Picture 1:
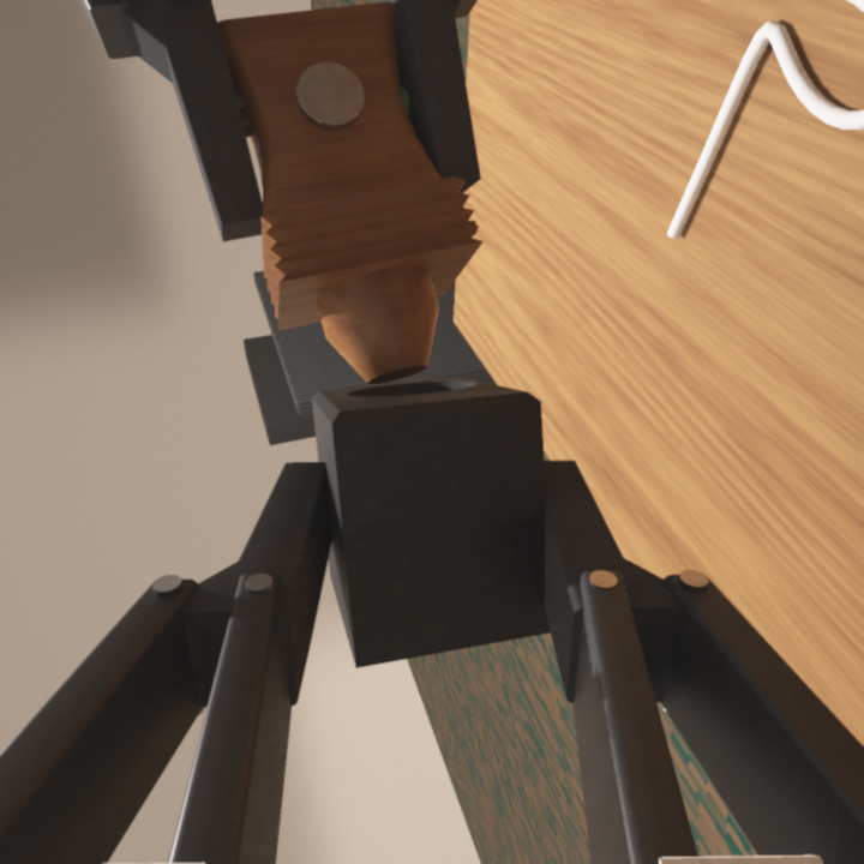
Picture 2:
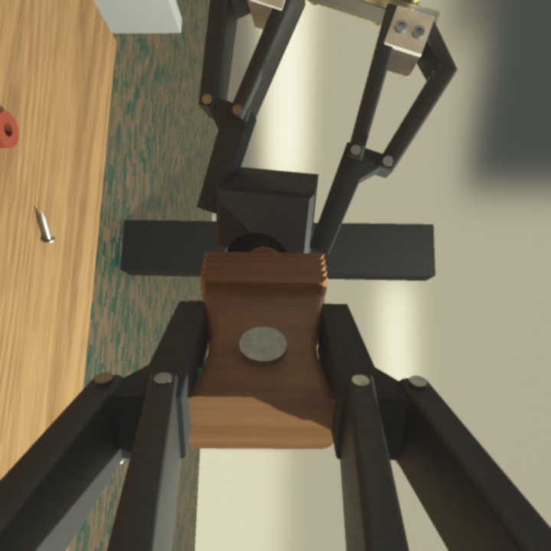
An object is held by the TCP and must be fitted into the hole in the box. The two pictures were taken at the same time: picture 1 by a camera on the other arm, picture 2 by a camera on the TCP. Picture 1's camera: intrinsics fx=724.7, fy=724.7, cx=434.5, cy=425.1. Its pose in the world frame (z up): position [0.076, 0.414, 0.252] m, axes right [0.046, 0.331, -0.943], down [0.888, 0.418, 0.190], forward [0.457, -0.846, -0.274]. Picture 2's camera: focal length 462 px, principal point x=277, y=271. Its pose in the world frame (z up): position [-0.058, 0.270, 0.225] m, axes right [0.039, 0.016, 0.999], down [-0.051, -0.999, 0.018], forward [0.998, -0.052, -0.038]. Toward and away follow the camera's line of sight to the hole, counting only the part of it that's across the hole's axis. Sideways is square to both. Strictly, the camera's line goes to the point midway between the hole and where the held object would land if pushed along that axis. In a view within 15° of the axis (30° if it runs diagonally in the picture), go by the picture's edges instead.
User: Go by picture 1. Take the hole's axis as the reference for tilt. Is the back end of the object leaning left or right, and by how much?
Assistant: Left, 11°
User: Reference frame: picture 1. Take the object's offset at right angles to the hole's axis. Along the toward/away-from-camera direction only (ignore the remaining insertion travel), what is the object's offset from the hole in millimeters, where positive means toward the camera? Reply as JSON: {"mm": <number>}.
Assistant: {"mm": 5.4}
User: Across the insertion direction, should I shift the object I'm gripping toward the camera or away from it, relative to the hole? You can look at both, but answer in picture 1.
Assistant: I should shift it away from the camera.
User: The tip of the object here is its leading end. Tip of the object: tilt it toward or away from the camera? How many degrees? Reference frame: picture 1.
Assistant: Away, 13°
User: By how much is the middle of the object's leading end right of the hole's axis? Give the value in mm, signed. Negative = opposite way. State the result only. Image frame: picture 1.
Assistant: -3.0
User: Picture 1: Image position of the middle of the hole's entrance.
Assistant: x=411, y=388
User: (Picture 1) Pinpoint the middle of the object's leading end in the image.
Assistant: x=397, y=375
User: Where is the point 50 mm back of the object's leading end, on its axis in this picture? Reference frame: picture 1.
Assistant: x=340, y=172
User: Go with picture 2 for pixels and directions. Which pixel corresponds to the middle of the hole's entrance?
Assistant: x=256, y=266
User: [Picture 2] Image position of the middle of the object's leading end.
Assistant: x=264, y=260
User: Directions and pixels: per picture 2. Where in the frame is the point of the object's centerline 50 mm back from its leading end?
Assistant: x=263, y=343
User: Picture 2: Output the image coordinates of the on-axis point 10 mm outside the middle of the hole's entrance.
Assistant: x=252, y=274
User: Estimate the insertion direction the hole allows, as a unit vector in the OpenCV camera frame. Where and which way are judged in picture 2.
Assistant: [0.12, -0.36, 0.92]
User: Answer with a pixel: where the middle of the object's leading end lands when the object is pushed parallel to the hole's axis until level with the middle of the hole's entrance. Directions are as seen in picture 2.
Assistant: x=265, y=257
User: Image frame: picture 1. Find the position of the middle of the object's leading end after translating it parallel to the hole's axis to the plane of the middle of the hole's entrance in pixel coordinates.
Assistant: x=398, y=391
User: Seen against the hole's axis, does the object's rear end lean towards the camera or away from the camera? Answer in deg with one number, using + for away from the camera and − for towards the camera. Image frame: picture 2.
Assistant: 11
